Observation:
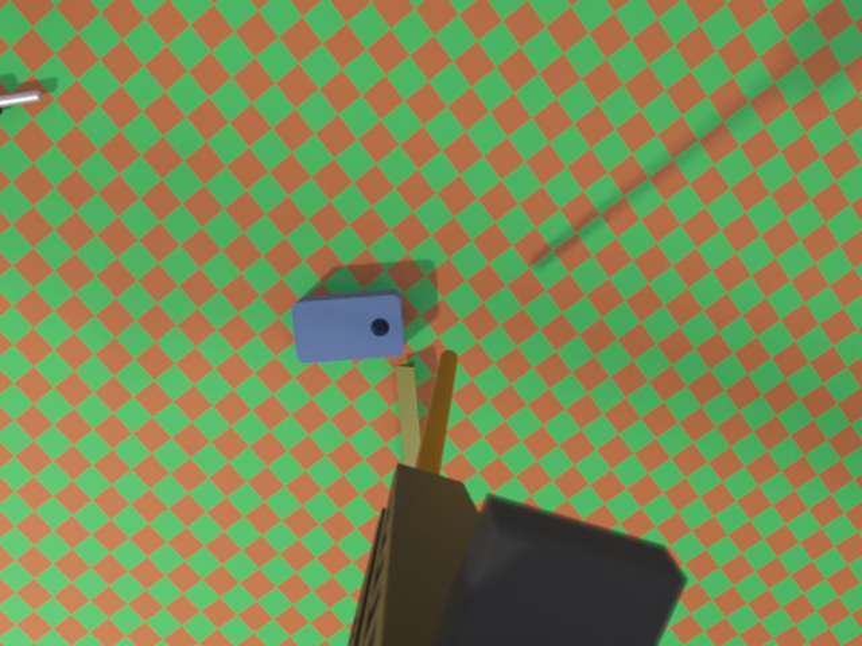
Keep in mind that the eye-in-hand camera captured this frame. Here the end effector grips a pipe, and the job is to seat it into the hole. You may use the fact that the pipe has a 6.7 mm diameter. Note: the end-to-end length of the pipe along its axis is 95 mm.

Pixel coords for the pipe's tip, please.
(449, 358)
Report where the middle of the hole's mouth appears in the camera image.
(379, 327)
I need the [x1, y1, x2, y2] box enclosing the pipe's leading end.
[439, 349, 458, 366]
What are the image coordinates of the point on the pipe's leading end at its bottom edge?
(449, 366)
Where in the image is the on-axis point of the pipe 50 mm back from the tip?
(435, 426)
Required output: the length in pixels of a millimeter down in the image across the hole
2.5
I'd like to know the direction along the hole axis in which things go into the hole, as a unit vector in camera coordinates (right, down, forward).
[-0.01, -0.21, 0.98]
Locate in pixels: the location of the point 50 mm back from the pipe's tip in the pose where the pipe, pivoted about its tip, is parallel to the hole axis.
(456, 404)
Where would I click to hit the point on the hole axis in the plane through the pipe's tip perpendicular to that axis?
(375, 340)
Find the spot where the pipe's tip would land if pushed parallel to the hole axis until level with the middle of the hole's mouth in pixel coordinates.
(446, 343)
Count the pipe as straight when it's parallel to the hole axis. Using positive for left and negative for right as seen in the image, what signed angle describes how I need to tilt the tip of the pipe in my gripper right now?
7°
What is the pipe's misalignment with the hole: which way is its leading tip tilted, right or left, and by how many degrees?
Right, 7 degrees
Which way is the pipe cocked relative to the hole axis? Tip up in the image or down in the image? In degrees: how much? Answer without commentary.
up, 8°
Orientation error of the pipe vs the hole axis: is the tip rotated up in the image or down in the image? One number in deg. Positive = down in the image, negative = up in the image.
-8
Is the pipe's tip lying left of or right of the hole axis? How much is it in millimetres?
right, 26.4 mm
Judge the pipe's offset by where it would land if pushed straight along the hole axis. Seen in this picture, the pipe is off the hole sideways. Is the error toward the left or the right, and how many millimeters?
Toward the right, 26.4 mm
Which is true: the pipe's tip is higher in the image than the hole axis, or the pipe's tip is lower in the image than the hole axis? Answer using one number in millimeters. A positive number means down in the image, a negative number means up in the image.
+6.7
